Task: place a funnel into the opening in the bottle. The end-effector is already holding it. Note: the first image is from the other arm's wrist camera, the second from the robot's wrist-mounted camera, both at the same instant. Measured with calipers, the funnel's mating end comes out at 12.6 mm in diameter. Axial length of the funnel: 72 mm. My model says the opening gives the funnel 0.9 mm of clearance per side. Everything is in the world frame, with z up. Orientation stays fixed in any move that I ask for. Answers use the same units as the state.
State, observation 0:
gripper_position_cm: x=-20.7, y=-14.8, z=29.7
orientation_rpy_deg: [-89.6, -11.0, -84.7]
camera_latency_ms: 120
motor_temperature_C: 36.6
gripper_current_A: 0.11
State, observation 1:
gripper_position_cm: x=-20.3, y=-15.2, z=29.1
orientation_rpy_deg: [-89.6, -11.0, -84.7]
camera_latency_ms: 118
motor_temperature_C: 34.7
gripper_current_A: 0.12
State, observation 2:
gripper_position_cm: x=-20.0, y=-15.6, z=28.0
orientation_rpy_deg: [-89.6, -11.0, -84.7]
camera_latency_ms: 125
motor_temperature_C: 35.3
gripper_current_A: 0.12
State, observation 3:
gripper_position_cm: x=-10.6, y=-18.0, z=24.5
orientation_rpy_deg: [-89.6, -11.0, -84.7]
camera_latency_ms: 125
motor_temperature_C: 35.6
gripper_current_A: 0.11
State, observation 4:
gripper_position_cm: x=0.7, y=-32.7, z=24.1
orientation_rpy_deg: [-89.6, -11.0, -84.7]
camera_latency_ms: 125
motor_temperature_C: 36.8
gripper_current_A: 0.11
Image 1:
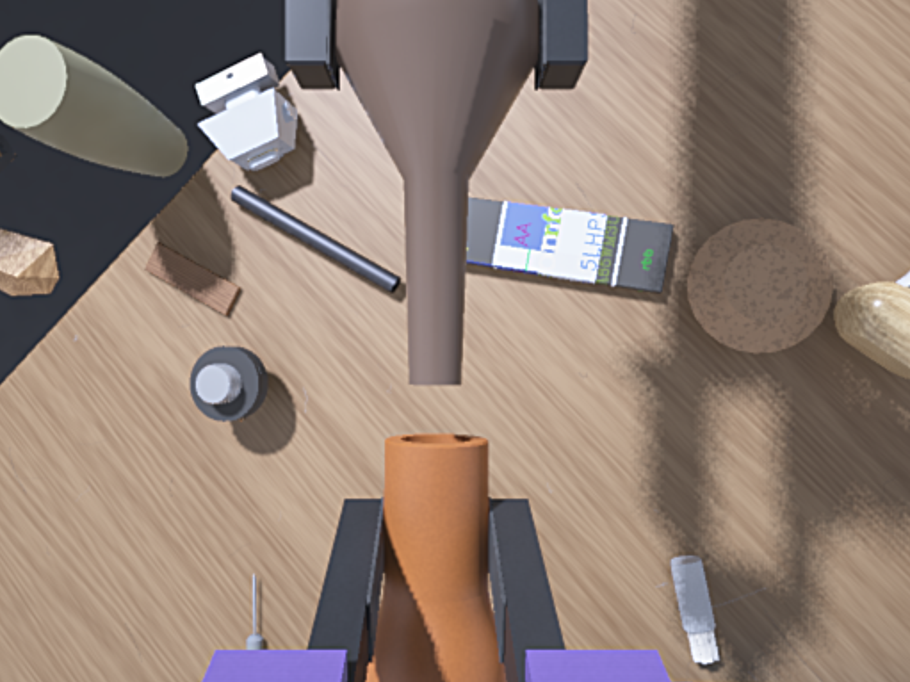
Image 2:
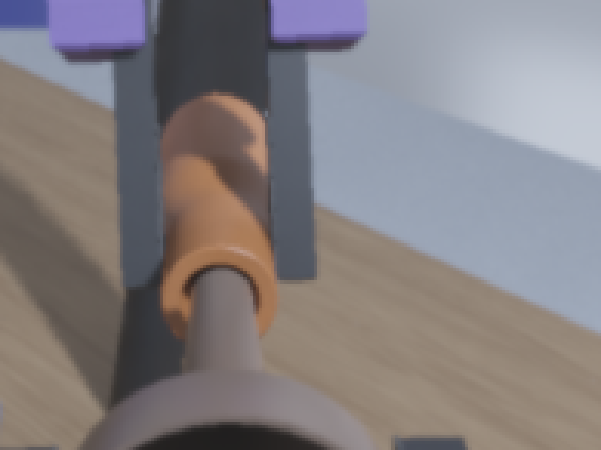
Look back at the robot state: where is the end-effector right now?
x=0.7, y=-32.7, z=24.1
